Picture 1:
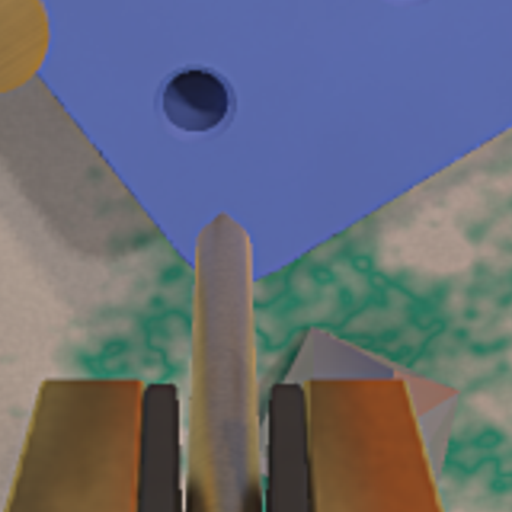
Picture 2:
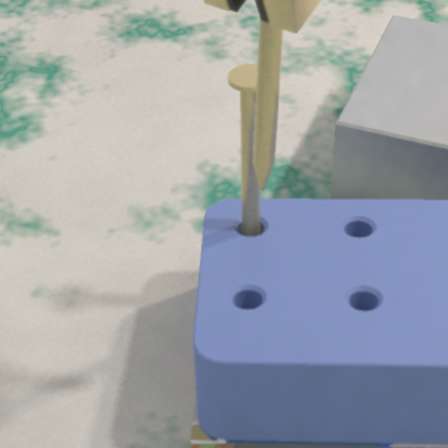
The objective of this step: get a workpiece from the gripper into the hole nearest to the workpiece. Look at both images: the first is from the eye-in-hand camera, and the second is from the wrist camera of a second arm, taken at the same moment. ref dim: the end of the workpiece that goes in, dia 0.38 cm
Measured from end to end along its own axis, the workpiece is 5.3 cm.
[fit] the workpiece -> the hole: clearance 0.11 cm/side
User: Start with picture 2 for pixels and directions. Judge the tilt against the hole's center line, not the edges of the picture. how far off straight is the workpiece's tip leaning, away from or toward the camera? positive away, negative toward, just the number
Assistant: -3°
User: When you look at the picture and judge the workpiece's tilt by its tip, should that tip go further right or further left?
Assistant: The tip should go further right.
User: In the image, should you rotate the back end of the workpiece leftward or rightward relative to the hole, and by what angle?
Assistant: Leftward, 2°
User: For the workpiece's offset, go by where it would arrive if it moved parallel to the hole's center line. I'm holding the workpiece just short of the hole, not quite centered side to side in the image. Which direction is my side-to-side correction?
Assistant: Leftward.
